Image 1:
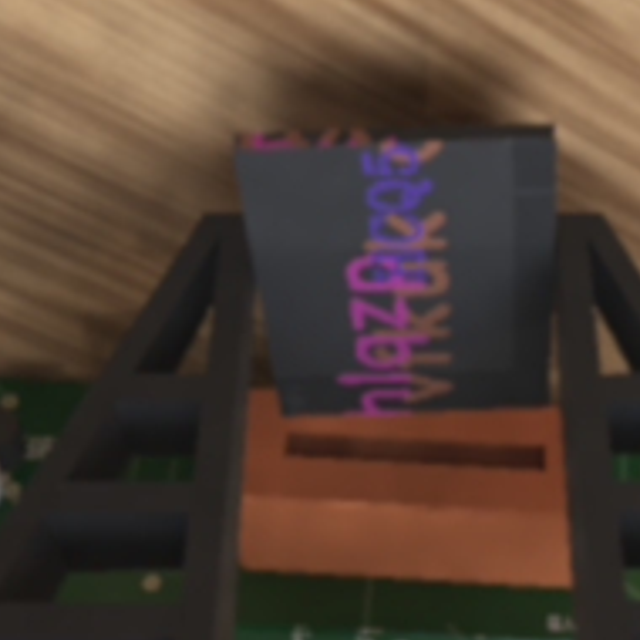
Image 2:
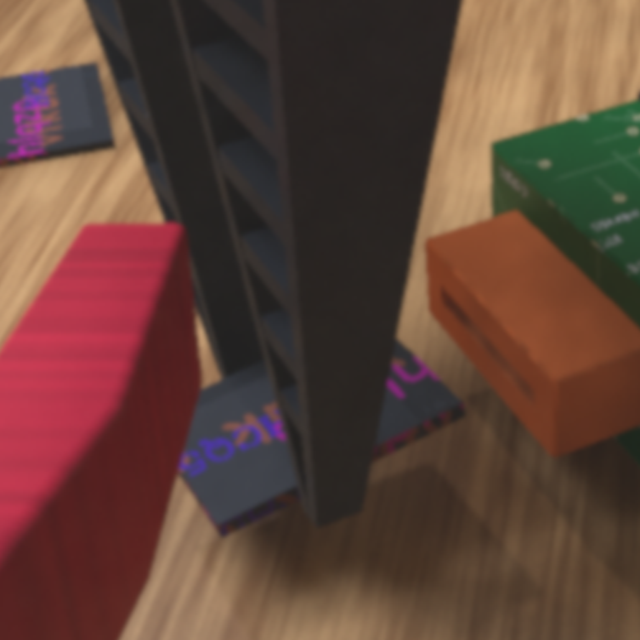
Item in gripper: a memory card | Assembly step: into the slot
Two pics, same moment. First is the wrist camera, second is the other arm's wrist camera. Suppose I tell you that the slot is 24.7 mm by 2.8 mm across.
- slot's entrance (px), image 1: (415, 450)
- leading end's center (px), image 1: (415, 404)
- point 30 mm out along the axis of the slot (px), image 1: (417, 251)
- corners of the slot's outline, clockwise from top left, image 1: (287, 430), (545, 445), (545, 471), (283, 456)
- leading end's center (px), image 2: (416, 360)
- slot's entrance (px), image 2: (485, 344)
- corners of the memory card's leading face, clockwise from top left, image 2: (370, 310), (464, 402), (467, 415), (373, 323)
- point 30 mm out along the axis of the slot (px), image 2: (263, 421)
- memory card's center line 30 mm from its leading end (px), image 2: (195, 466)
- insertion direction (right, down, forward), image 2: [0.89, -0.33, 0.32]
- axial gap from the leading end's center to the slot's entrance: 0.010 m
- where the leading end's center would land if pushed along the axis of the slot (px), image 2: (485, 336)
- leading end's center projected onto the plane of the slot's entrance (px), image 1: (414, 460)
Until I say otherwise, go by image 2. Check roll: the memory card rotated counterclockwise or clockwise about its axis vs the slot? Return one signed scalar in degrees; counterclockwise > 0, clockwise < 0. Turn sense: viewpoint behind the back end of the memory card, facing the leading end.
+4
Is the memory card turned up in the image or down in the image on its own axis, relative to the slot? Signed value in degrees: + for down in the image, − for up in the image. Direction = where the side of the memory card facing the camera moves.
-4
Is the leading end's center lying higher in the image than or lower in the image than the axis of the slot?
higher
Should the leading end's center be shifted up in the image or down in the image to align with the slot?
down
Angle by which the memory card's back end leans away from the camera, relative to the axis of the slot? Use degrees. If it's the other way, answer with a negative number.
+1
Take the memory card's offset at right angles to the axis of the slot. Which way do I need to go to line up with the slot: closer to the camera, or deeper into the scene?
Deeper into the scene.
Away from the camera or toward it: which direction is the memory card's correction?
Away from the camera.
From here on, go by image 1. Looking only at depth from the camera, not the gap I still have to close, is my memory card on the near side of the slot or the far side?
It's on the near side.
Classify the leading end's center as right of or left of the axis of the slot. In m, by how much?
0.000 m
